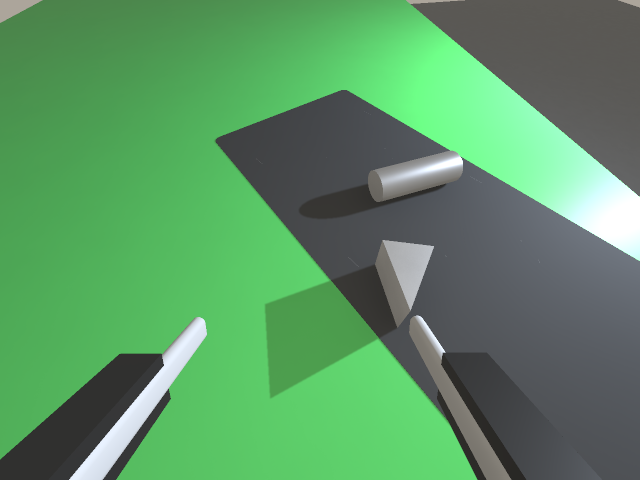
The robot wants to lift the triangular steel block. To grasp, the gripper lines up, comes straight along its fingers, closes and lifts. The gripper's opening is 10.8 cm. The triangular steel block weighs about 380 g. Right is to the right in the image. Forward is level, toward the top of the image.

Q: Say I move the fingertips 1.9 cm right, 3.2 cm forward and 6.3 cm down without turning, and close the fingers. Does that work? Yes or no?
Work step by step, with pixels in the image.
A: Open fingertips: [270, 309] and [404, 308]
Their height above the table: 1.4 cm
Way in: a finger hits the triangular steel block at [407, 308].
Answer: No
